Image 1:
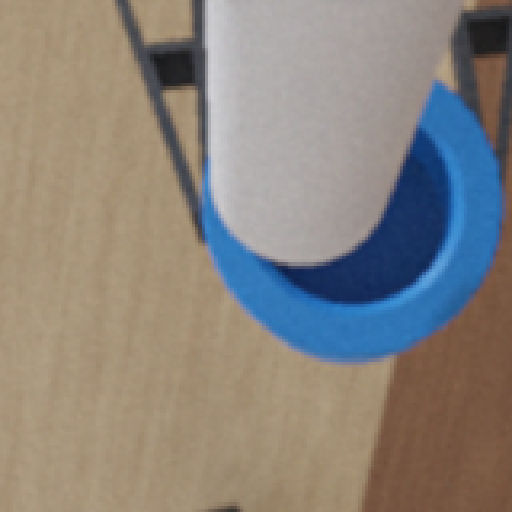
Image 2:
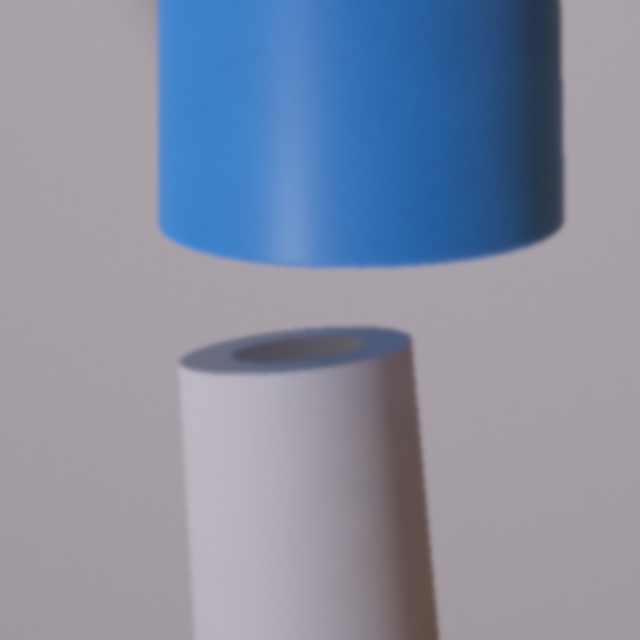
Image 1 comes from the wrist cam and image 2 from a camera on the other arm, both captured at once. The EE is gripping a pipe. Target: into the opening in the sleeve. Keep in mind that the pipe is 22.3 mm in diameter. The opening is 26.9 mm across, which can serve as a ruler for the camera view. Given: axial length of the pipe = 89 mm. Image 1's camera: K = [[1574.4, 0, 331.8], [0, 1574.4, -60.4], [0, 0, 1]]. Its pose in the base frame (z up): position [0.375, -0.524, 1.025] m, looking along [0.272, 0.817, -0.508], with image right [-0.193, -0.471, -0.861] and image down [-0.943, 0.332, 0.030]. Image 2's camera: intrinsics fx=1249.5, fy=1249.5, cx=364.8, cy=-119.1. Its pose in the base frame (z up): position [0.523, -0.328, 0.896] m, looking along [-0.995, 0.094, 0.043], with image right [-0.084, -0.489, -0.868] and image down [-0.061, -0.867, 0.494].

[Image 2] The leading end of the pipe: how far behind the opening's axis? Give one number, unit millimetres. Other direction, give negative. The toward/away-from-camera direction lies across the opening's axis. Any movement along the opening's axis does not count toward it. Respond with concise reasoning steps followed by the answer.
Tip at (296, 348), opening at (361, 219)
Gap along the axis ≈ 11.6 mm
Pushed straight in, it lands at (295, 225)
Its miss has a component of 4.9 px toward the viewer
Scale that way ≈ 2.17 px/mm
Offset = 4.9 / 2.17 = 2.3 mm
Answer: -2.3

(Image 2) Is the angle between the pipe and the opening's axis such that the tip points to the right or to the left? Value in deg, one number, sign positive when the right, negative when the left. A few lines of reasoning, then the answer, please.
Tip at (296, 348)
20 mm back along its center line: (313, 573)
If it were straight, that would be at (297, 563)
The difference has a component of 16.5 px to the right
At about 10.67 px/mm, that's 16.5 / 10.67 = 1.5 mm
Its rear end leans asin(1.5 / 20) = 4° that way, so its tip points to the left
Answer: -4

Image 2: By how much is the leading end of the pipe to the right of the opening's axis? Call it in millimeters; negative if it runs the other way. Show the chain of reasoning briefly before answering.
Tip at (296, 348), opening at (361, 219)
Gap along the axis ≈ 11.6 mm
Pushed straight in, it lands at (295, 225)
Its miss has a component of 65.8 px to the left
Scale that way ≈ 10.28 px/mm
Offset = 65.8 / 10.28 = 6.4 mm
Answer: -6.4

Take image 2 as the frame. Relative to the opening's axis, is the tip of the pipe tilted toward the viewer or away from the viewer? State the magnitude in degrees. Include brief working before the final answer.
Tip at (296, 348)
20 mm back along its center line: (313, 573)
If it were straight, that would be at (297, 563)
The difference has a component of 12.6 px toward the viewer
At about 5.2 px/mm, that's 12.6 / 5.2 = 2.4 mm
Its rear end leans asin(2.4 / 20) = 7° that way, so its tip points away from the viewer
Answer: away, 7°

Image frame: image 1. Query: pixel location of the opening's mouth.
(353, 200)

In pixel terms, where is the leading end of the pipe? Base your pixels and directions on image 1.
(300, 174)

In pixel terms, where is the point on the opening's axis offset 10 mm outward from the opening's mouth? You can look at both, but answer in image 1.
(353, 190)

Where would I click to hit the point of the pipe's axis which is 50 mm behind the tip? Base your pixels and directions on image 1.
(324, 38)

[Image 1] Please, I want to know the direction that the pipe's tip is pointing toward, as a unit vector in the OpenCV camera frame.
[-0.06, 0.40, 0.92]

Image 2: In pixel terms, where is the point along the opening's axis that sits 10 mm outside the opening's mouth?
(362, 323)

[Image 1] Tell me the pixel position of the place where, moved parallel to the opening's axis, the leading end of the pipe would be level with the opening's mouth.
(303, 186)

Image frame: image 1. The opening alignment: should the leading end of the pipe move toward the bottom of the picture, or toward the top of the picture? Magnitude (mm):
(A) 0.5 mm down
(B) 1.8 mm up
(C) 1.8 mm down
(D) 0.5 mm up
C

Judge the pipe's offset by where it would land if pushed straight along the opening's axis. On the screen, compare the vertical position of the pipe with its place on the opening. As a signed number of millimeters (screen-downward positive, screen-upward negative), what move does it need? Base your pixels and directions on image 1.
+1.8 mm
